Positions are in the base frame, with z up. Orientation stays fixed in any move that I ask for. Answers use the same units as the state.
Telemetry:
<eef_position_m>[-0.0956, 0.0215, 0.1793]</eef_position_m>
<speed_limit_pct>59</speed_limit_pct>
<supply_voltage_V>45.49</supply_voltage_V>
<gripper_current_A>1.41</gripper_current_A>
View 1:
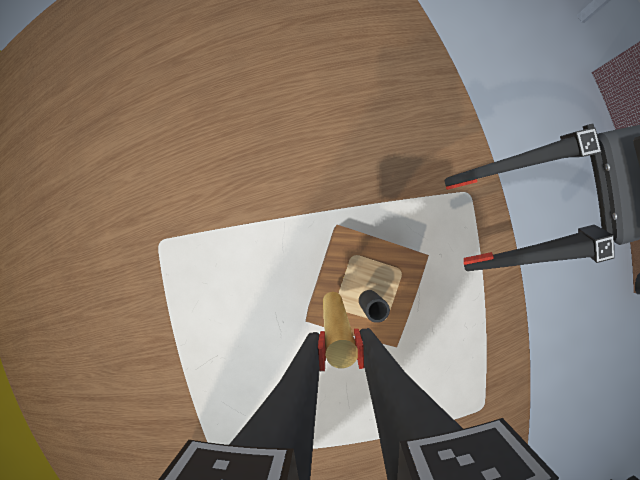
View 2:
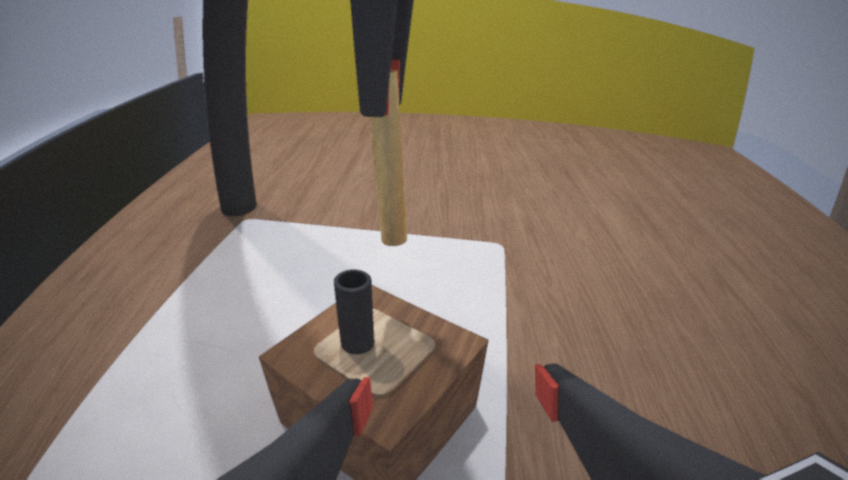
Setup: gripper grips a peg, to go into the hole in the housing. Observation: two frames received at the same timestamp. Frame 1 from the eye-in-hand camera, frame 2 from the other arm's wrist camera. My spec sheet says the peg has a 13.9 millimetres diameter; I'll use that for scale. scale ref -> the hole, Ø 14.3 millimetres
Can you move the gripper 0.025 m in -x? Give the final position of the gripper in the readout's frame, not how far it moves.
[-0.1206, 0.0215, 0.1793]
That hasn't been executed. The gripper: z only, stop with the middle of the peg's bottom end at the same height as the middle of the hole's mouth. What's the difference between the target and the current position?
[0.0000, 0.0000, -0.0050]
